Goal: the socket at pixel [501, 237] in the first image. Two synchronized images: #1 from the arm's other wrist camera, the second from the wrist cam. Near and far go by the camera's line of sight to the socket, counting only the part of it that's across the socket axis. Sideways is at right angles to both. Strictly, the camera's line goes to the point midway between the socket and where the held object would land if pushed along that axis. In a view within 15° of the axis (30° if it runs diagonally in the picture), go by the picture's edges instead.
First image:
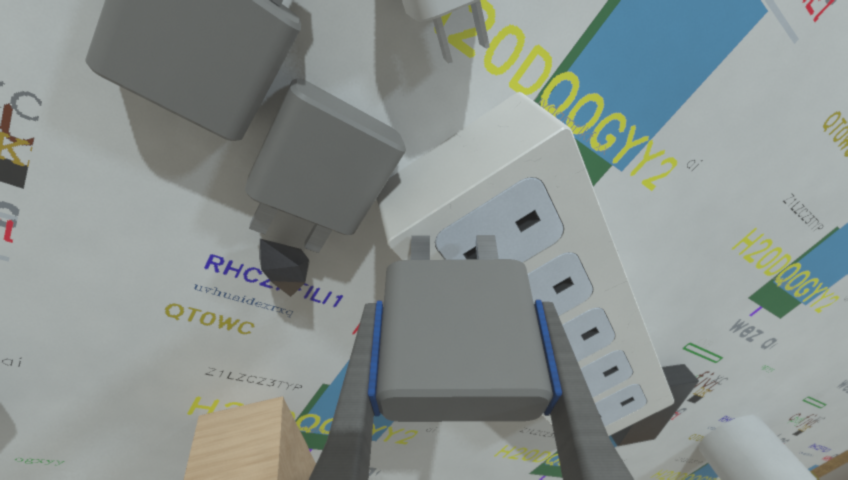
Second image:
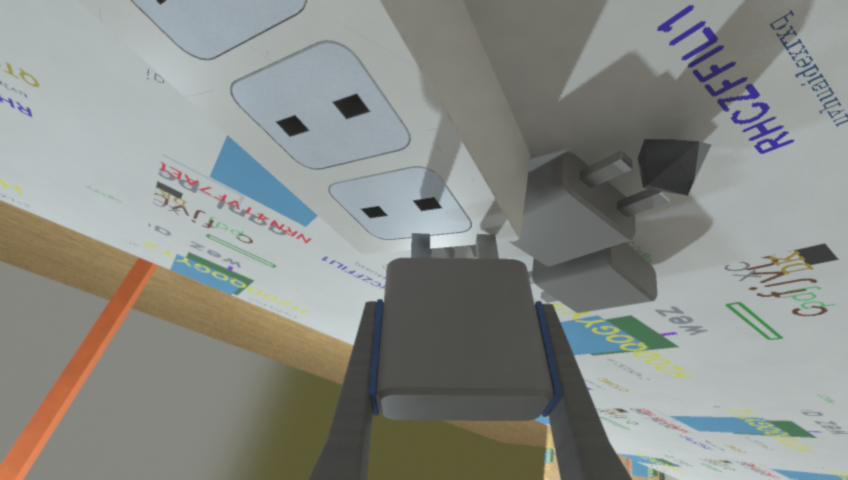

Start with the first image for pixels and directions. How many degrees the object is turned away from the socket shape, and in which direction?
29° clockwise

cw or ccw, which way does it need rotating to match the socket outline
ccw

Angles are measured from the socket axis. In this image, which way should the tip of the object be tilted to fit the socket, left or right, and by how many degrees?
Left, 16 degrees

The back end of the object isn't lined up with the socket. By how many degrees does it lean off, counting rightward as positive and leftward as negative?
-16°

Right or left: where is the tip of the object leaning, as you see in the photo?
right

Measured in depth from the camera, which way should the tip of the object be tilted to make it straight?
Away from the camera

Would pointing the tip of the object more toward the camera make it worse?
Yes

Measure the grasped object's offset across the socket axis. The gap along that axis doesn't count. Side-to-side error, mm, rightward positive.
-15.1 mm

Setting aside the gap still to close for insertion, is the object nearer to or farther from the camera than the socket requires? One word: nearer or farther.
nearer

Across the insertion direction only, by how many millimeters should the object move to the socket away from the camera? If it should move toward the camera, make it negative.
+13.4 mm

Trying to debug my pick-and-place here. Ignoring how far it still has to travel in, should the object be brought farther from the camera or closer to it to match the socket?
Farther
